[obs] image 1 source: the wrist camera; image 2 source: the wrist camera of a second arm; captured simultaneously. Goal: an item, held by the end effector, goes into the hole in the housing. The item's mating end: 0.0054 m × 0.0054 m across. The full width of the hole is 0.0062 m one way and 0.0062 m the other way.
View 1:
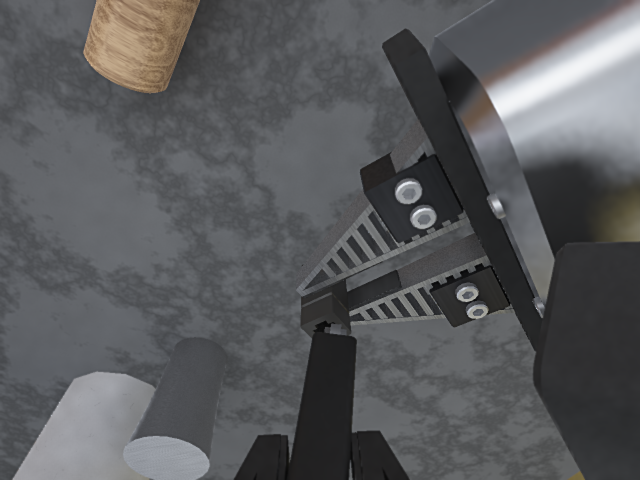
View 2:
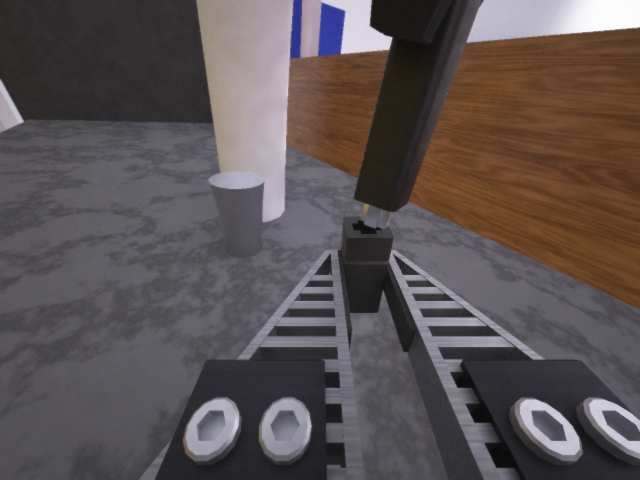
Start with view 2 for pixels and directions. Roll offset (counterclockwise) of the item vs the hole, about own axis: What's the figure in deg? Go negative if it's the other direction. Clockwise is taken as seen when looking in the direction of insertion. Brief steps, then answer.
Across its tip, its midline runs from (362, 218) to (386, 227)
Matched to the hole, that would run from (361, 221) to (386, 225)
So it's rolled about 35° clockwise
=> -35
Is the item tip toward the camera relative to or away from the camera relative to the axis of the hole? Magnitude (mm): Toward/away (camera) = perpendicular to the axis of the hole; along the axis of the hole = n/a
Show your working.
View 2: tip at (374, 223), hole at (366, 226)
View 1: tip at (335, 331), hole at (326, 330)
Let g be the gap along the axis, d the offset away from view 2's camera, and s the offset to the right in view 2
s ≈ 1.5 mm
In view 2 it looks 0.9 mm out along the axis: 0.88 g + 0.48 d - 0.01 s = 0.9
In view 1 it looks 2.3 mm across the axis (right is positive): -0.96 d - 0.27 s = 2.3
Solving: g = 2.6 mm, d = -2.8 mm
=> toward, 2.8 mm
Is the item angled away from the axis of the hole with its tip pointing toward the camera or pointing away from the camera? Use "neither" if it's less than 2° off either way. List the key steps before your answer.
If it were straight, the item would be seen about 63° from end-on
It's seen about 69° from end-on
Its tail end leans 69 - 63 = 6° away from the camera, so its tip points toward the camera
=> toward
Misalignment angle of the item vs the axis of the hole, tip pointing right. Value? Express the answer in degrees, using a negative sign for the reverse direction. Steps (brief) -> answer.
Tip at (374, 223)
20 mm back along its center line: (407, 114)
If it were straight, that would be at (390, 112)
The difference has a component of 17.9 px right
At about 6.4 px/mm, that's 17.9 / 6.4 = 2.8 mm
Its tail end leans asin(2.8 / 20) = 8° that way, so its tip points left
=> -8
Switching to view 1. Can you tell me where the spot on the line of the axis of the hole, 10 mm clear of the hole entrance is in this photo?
(327, 362)
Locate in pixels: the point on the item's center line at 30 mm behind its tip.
(322, 444)
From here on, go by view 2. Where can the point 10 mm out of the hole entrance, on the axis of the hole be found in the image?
(372, 182)
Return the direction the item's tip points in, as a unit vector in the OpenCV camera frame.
[-0.16, 0.87, 0.47]
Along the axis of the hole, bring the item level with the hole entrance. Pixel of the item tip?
(372, 233)
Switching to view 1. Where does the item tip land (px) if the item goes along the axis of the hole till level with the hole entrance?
(335, 323)
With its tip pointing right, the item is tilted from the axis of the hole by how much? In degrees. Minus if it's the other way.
8
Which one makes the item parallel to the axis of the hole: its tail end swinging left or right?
right
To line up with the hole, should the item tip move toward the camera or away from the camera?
away
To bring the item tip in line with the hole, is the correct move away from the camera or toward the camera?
away
